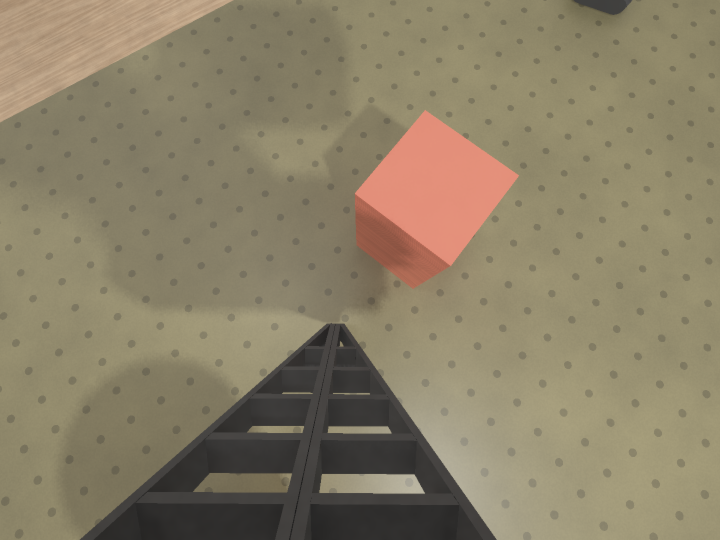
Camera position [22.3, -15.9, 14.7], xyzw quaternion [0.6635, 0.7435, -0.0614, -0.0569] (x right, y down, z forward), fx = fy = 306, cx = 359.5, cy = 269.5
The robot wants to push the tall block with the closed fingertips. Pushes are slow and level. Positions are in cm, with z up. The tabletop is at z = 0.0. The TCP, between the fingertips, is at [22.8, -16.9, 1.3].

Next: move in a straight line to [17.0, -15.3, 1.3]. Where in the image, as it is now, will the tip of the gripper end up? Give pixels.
[385, 207]

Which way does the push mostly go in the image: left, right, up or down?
up

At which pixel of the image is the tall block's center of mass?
[417, 218]

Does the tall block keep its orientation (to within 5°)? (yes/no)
no
